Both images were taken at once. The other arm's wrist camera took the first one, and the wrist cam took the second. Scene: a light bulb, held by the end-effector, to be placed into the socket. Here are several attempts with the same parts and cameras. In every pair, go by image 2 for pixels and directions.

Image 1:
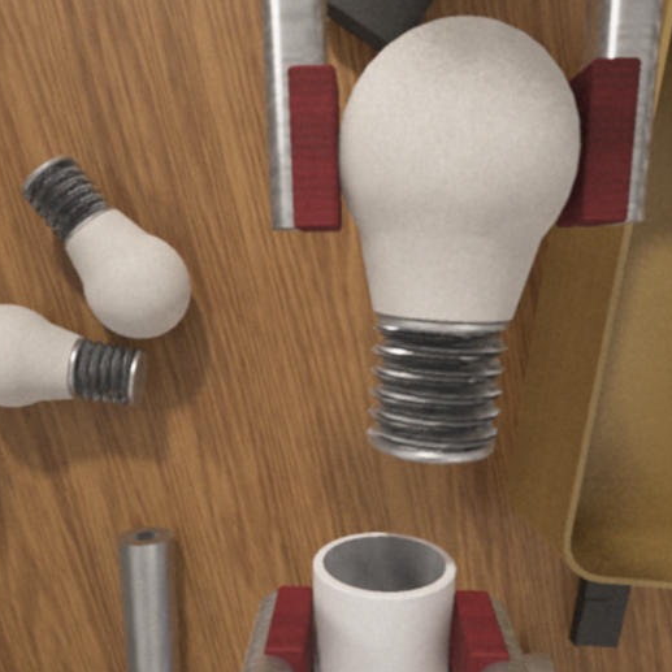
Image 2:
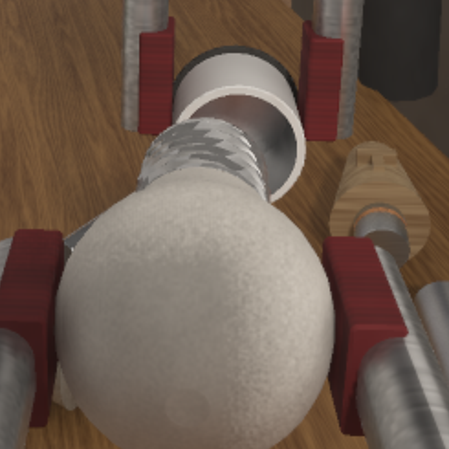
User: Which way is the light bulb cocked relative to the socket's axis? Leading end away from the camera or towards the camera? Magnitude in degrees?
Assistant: towards, 1°

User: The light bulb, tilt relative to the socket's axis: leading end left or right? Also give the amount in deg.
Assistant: right, 2°
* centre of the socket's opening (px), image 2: [237, 150]
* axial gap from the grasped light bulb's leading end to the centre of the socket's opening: 29.1 mm

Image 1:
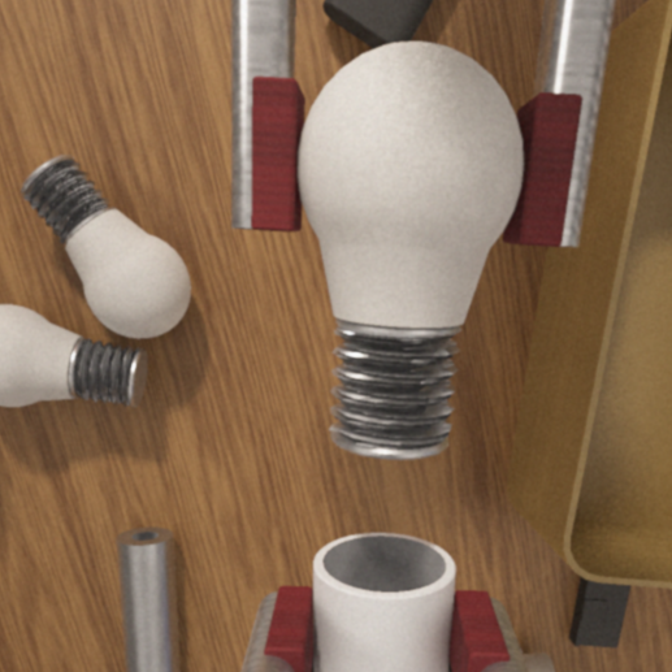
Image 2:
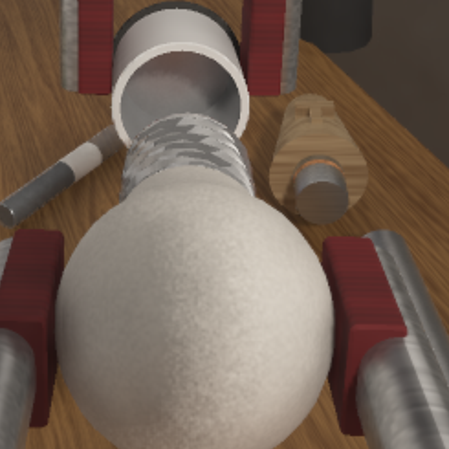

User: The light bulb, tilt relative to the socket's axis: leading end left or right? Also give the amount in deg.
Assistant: right, 2°
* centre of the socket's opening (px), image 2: [180, 108]
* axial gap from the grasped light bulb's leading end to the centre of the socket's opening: 27.1 mm

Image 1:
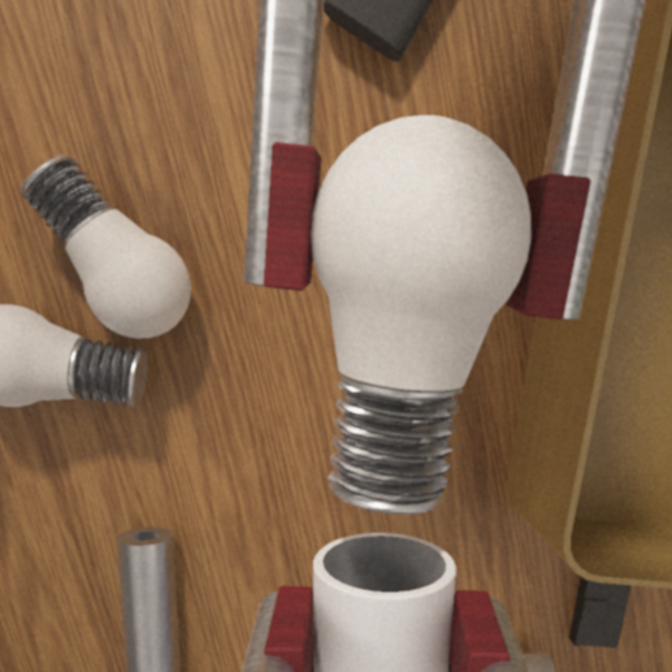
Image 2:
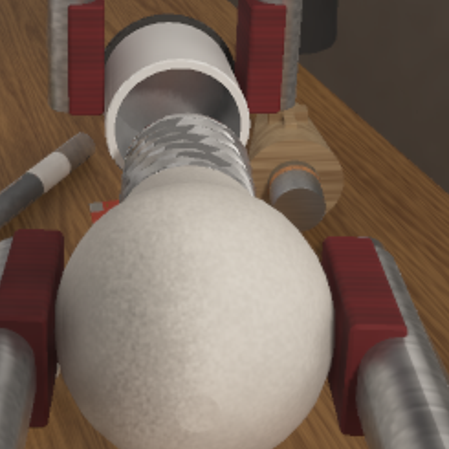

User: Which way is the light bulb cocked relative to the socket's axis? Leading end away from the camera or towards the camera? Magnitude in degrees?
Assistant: away, 1°

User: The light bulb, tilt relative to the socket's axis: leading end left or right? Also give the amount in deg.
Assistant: right, 5°
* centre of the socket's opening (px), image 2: [178, 128]
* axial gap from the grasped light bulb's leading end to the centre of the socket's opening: 15.6 mm

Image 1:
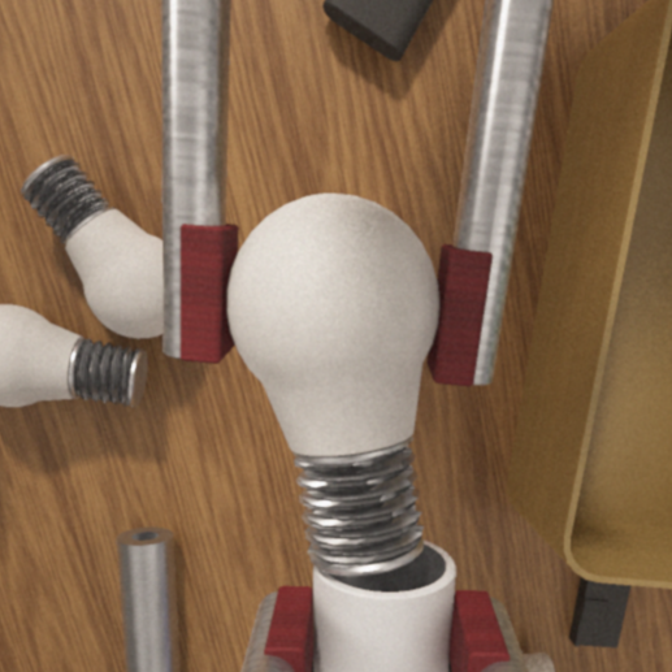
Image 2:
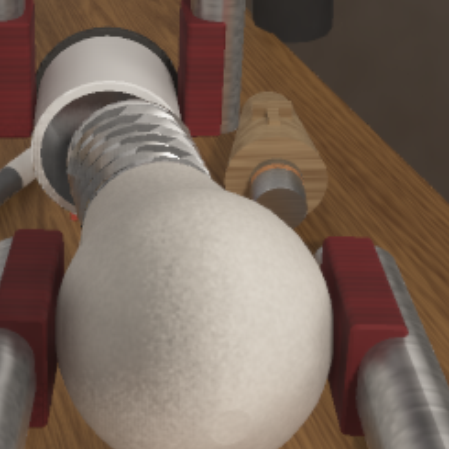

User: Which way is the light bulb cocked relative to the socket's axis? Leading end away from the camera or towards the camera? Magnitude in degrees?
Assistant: towards, 4°

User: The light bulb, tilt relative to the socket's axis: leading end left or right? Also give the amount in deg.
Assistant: left, 8°
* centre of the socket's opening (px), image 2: [108, 153]
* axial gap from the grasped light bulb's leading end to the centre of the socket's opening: 2.6 mm

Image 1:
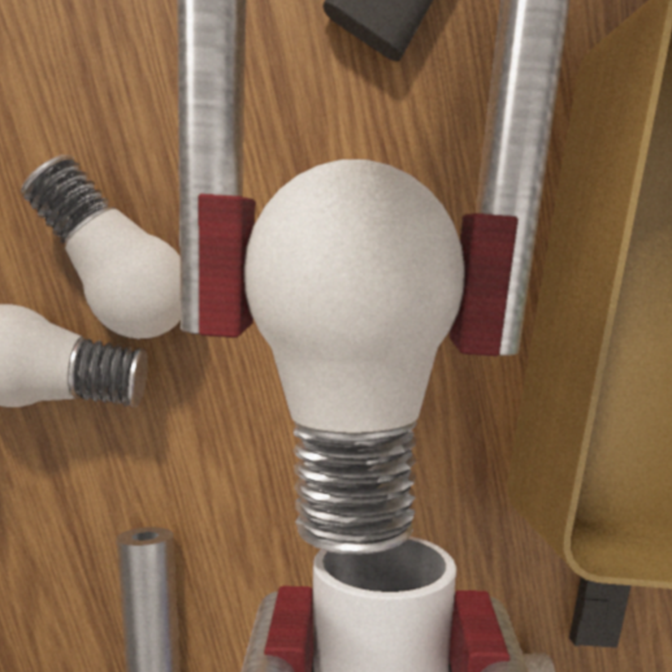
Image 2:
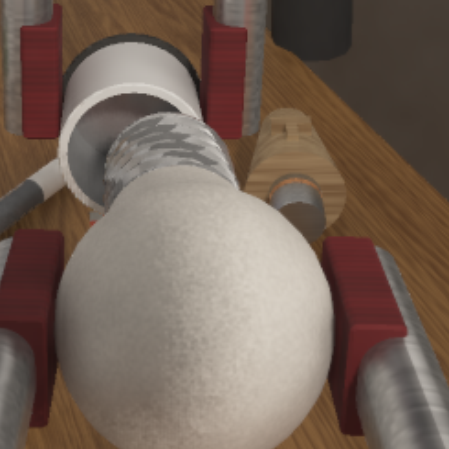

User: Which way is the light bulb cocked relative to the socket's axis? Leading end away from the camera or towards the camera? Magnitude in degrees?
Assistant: 0°

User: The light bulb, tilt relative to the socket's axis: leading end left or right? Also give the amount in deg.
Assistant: left, 1°
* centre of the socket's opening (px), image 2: [133, 154]
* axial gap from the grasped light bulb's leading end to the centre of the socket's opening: 7.7 mm
